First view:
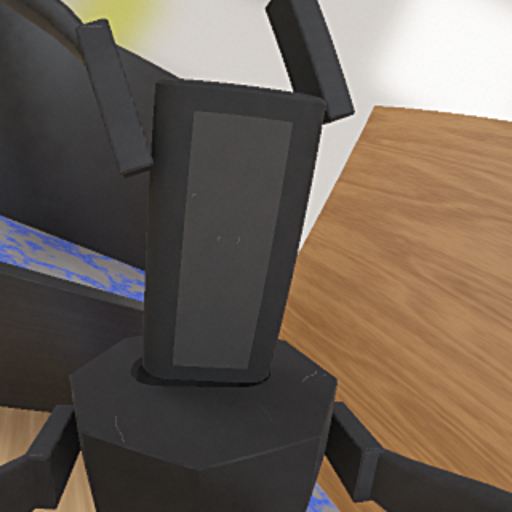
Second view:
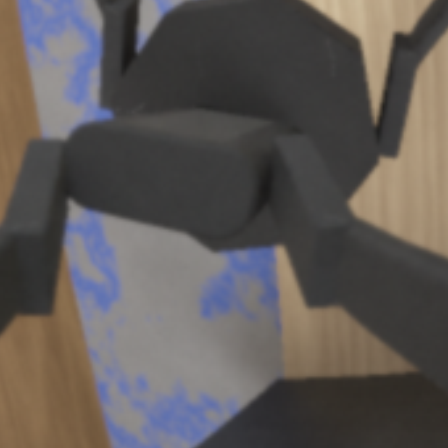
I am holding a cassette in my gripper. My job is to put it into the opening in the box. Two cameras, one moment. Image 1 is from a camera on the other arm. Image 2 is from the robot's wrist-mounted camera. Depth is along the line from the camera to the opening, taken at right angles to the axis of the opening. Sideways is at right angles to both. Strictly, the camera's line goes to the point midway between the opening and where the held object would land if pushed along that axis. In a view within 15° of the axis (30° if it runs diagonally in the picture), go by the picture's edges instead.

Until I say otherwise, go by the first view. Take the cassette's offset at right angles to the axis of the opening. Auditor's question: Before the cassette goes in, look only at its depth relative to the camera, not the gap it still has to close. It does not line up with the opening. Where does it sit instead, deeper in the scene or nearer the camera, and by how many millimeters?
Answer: Nearer the camera, 2 mm
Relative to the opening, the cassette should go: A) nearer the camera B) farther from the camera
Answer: B
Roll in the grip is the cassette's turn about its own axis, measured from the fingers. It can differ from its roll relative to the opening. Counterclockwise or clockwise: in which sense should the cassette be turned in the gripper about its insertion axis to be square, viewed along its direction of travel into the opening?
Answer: Counterclockwise
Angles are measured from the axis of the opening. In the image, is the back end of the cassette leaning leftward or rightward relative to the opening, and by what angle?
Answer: Rightward, 5.6°
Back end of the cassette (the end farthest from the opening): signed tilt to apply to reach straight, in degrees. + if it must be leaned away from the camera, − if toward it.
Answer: 12.5°
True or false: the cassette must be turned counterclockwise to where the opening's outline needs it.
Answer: False
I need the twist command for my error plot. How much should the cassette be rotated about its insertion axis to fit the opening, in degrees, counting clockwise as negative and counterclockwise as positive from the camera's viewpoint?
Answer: -4.5°
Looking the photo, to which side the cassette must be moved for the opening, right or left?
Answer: Left
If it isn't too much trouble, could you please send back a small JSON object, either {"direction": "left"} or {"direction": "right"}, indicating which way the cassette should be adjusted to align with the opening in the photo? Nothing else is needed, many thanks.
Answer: {"direction": "left"}
